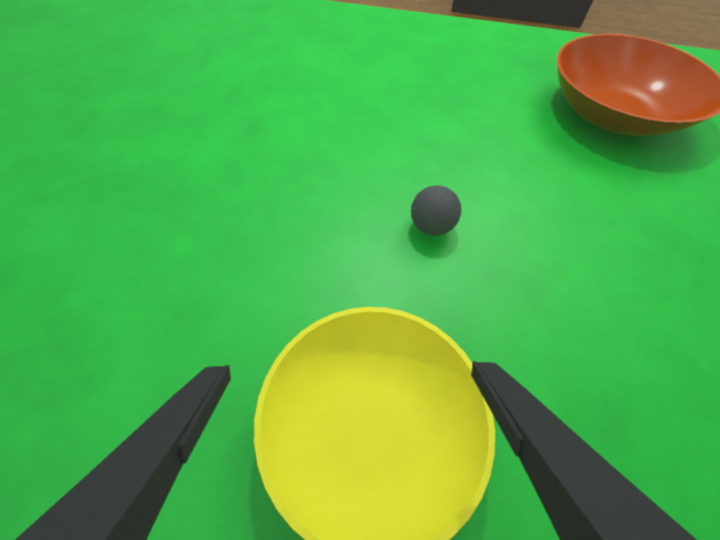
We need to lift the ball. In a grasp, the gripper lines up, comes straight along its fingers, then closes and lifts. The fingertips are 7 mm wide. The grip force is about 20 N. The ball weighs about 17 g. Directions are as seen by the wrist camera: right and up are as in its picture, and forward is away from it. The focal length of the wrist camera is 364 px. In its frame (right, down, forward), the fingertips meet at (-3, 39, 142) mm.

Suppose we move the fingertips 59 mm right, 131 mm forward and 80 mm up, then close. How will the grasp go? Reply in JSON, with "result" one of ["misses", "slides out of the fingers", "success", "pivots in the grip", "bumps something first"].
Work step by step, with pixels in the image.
Open fingertips: (371, 216) and (495, 215)
Their height above the table: 19 mm
Way in: clear.
The fingers overlap it by 14 mm from their tips.
Width at the pads: 35 mm
Once gripped, the pads press on it about 20° from head-on.
Weight: about 17 g
Center of mass: (435, 210)
The pads can hold that.
Answer: {"result": "success"}
